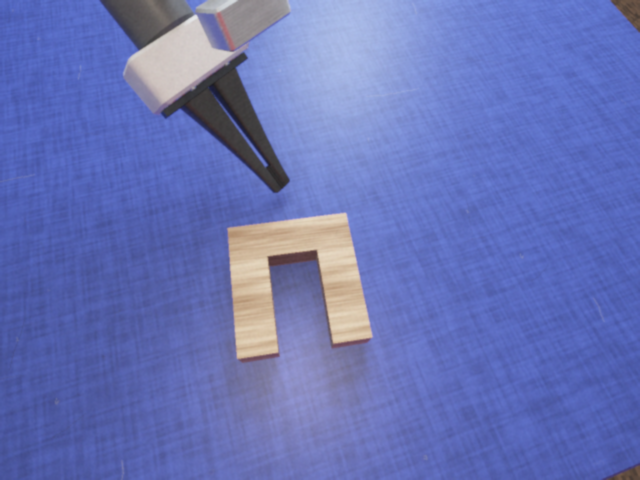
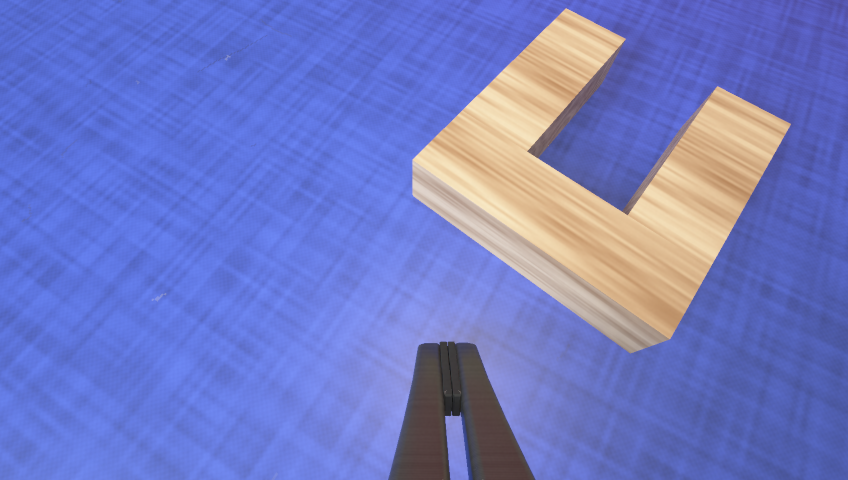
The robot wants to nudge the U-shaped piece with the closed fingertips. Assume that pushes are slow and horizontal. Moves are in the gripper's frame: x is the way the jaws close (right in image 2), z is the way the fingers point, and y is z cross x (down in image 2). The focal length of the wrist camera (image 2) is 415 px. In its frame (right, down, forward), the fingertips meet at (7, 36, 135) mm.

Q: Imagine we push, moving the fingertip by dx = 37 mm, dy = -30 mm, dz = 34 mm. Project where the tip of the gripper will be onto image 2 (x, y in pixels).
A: (543, 226)

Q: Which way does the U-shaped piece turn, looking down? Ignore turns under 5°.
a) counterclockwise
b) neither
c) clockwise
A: b
